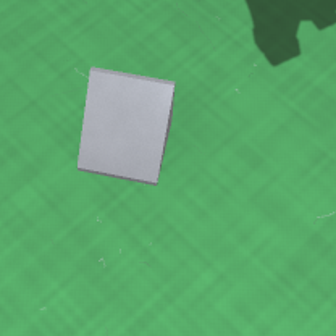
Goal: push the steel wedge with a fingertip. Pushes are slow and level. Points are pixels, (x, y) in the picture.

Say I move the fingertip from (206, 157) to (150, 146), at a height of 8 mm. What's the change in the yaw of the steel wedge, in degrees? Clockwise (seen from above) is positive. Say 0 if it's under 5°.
17
